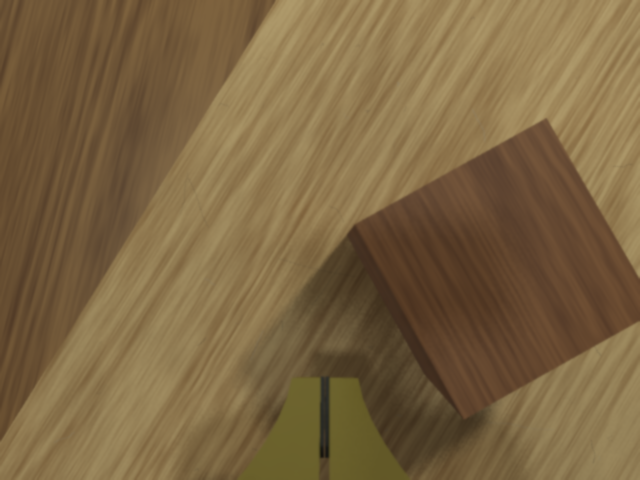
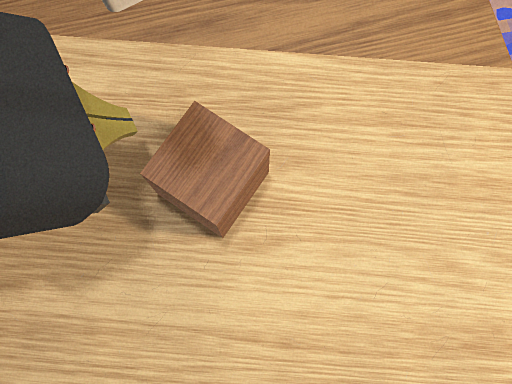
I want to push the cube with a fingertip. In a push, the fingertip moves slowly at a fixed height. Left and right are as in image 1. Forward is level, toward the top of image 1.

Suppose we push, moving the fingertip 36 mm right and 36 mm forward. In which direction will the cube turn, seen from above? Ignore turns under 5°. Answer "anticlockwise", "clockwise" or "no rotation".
clockwise
